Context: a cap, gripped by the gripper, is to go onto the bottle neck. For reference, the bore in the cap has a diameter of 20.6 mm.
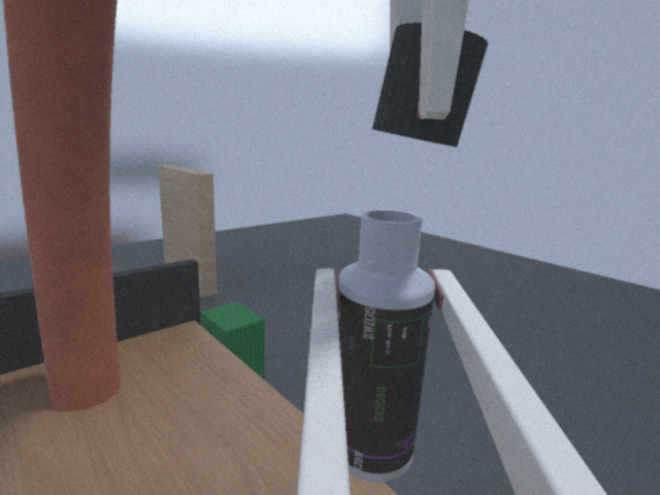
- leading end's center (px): [413, 138]
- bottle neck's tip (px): [391, 215]
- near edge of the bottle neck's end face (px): [390, 222]
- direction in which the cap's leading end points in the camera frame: [-0.20, 0.93, 0.30]
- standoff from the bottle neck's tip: 25.7 mm
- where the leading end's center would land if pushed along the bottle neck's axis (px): [405, 218]
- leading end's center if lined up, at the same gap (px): [398, 137]

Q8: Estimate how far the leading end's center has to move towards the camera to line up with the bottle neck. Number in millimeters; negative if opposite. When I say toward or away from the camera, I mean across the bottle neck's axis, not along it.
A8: -2.1

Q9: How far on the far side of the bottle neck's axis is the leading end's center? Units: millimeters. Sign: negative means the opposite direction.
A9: -2.1

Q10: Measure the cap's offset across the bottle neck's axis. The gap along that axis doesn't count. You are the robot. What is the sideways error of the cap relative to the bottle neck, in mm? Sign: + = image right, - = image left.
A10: +4.7 mm

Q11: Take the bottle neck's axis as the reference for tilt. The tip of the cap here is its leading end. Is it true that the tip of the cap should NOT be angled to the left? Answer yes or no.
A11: yes

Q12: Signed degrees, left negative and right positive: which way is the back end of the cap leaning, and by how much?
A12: +9°
